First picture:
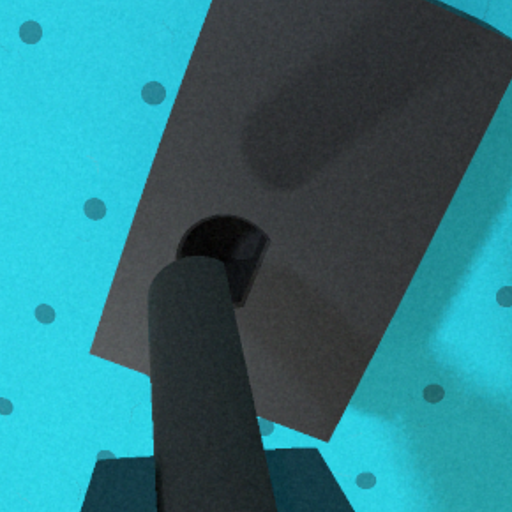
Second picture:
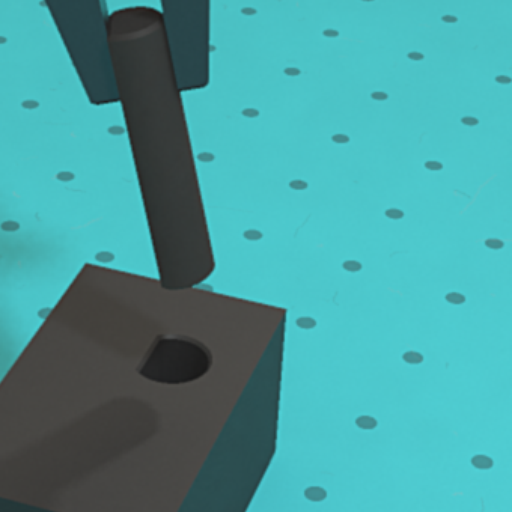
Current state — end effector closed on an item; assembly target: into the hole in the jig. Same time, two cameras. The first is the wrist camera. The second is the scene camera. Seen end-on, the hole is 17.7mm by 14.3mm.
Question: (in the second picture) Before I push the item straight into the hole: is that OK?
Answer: No. Tilt the item's rear end 12.1° right and 3.7° towards the camera, pivoting on its leading end. Twist it 19.8° clockwise, as seen from its rear end. Shift the item 1.8 mm left and 4.4 mm away from the camera. Then slide it straight in.
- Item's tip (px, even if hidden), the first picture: (195, 297)
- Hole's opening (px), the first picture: (226, 262)
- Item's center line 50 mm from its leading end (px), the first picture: (224, 500)
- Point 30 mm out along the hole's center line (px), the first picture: (204, 330)
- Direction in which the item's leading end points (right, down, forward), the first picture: [-0.11, -0.61, 0.79]
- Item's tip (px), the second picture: (182, 273)
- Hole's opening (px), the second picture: (171, 358)
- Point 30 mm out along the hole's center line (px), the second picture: (174, 252)
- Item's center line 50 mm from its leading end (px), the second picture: (139, 72)
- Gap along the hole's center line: 27.5 mm
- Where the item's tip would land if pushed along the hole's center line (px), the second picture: (178, 370)
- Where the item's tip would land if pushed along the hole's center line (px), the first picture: (217, 240)
